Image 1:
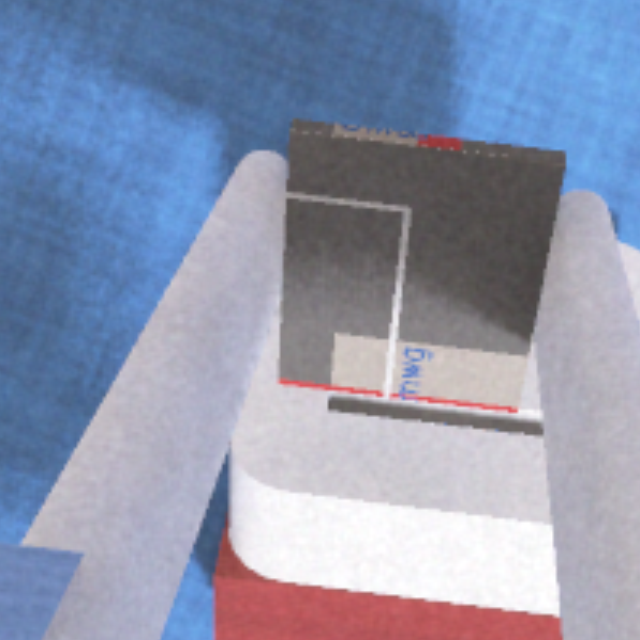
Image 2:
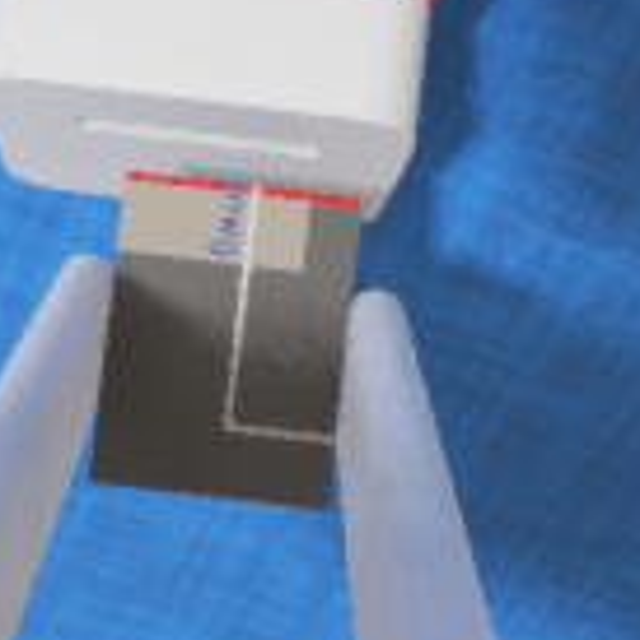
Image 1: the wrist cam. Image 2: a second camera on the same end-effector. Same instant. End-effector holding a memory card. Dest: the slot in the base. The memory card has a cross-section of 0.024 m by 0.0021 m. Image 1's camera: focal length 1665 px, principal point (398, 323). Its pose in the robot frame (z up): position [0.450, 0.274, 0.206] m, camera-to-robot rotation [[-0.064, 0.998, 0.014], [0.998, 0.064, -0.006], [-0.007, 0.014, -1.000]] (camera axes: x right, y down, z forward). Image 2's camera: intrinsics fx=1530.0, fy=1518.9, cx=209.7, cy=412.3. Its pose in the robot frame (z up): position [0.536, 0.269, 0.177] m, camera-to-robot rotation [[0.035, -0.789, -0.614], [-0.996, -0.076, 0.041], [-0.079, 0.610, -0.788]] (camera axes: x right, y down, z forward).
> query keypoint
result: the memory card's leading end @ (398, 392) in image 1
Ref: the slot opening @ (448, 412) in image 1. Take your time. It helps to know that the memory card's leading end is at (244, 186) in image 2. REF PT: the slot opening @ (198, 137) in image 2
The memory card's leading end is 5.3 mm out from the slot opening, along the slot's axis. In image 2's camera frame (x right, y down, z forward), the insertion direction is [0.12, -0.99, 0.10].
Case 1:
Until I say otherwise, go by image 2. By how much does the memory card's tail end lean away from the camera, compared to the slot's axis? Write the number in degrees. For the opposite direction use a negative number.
0
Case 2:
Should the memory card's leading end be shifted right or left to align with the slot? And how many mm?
5 mm left
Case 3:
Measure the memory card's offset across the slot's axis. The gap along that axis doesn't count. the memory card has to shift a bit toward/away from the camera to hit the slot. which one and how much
away, 3 mm
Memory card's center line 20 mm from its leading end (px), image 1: (416, 243)
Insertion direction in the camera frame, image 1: [-0.08, 0.71, 0.70]
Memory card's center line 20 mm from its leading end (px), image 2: (221, 379)
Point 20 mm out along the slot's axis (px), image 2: (174, 325)
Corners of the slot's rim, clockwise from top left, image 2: (78, 119), (319, 148), (316, 156), (81, 127)
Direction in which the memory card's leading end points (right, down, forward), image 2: [0.12, -0.99, 0.09]
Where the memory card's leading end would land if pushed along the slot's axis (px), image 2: (251, 136)
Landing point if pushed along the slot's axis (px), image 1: (394, 427)
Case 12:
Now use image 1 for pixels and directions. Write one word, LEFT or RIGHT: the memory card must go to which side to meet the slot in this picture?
RIGHT
